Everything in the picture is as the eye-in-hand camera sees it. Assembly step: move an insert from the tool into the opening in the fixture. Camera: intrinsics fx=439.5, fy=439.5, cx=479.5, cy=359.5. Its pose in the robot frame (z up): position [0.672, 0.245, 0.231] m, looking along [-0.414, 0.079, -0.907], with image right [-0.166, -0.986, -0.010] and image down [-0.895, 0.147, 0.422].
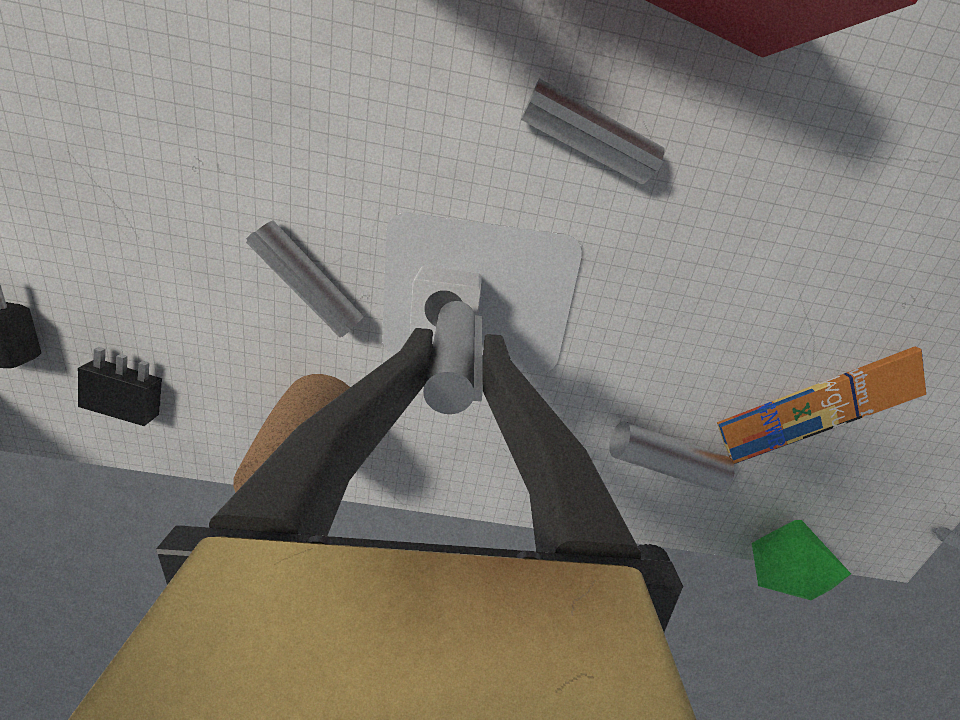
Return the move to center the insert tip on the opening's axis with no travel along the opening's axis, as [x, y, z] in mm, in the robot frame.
[2.0, 6.3, 0.0]
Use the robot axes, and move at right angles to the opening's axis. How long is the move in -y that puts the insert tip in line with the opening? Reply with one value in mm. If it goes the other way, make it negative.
-6.3
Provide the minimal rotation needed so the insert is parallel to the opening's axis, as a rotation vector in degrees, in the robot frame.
[0, 4, 0]
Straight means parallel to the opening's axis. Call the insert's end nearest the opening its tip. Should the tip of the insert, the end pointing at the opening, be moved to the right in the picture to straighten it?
Yes
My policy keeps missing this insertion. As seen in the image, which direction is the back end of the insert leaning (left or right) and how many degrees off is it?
Right, 1.6 degrees
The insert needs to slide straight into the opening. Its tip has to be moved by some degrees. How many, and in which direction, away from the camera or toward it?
3.8 degrees, away from the camera.
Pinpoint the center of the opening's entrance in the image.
(444, 310)
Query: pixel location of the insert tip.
(456, 318)
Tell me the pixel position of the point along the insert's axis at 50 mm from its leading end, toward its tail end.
(450, 373)
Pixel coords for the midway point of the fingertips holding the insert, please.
(457, 348)
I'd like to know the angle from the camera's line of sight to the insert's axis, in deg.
23.8 degrees
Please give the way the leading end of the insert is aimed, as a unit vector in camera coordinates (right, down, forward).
[0.00, -0.48, 0.87]
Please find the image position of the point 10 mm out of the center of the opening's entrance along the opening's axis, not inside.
(442, 316)
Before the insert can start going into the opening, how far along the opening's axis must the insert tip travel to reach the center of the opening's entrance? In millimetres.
9.4 mm
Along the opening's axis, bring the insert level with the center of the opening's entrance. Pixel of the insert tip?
(458, 311)
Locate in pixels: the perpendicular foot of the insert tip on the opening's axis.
(442, 316)
